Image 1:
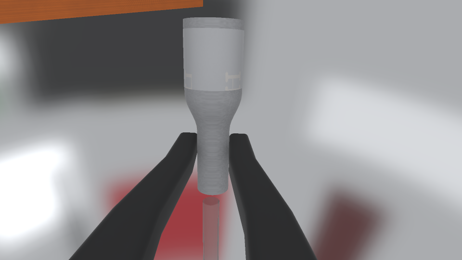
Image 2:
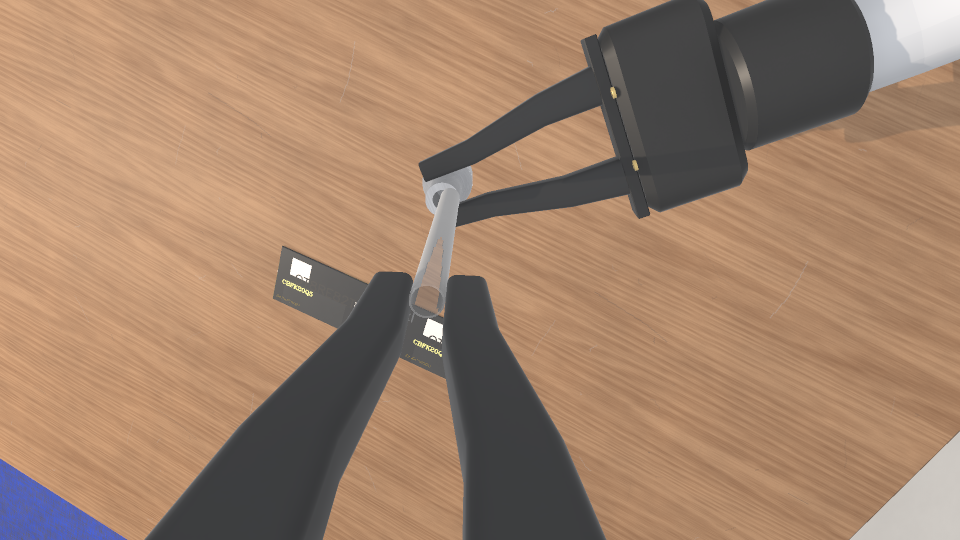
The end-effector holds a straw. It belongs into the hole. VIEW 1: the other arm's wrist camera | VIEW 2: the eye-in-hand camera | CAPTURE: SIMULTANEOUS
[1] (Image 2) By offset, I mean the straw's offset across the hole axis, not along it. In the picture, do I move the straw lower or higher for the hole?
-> Move it lower in the picture.
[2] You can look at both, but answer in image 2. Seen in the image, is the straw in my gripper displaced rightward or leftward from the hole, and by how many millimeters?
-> Rightward, 3.8 mm
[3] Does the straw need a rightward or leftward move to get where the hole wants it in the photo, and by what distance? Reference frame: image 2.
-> Leftward, 3.8 mm
